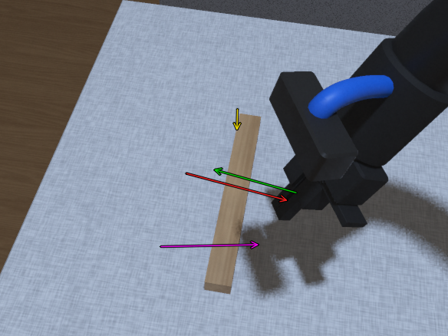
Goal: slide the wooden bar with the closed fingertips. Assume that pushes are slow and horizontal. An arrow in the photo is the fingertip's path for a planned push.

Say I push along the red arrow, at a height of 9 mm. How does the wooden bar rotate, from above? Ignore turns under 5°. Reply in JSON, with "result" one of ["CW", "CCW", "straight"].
{"result": "CW"}
